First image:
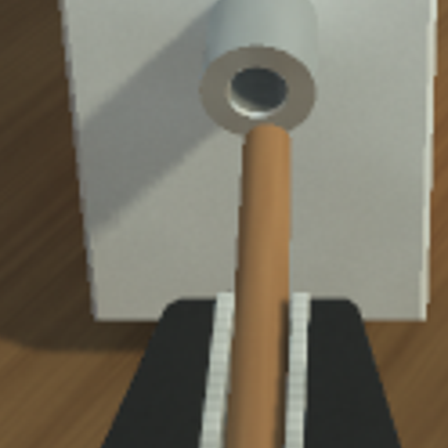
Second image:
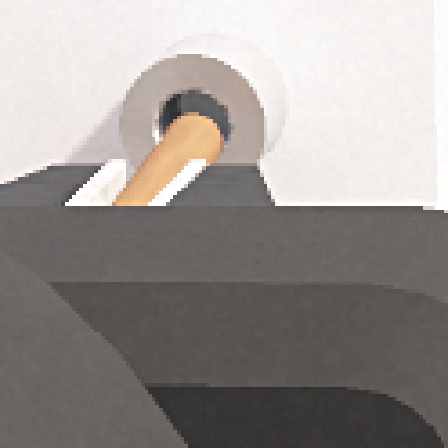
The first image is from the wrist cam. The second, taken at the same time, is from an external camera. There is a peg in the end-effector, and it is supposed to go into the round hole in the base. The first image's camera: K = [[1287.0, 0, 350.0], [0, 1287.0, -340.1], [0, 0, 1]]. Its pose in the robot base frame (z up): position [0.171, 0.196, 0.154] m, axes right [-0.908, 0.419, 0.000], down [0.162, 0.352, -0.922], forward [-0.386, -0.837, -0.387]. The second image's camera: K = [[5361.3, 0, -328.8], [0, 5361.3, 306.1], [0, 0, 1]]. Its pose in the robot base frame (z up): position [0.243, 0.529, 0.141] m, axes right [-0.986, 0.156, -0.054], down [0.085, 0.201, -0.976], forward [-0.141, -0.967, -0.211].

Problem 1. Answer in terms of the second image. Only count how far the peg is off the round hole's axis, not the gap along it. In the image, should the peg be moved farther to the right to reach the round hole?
No
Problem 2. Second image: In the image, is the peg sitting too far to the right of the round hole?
Yes
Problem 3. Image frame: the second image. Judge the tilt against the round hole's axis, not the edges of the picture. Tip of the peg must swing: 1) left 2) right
2
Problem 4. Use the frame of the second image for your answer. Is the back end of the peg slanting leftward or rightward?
It slants rightward.
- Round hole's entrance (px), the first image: (257,92)
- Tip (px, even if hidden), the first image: (267,137)
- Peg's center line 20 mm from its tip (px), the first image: (261,305)
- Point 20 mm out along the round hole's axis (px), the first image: (243,241)
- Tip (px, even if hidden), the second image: (194,141)
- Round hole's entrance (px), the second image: (192,127)
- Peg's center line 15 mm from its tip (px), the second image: (167,179)
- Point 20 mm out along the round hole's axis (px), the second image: (148,172)
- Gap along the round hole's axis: 6.8 mm
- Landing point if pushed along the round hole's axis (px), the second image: (209,126)
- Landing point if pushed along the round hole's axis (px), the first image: (270,92)
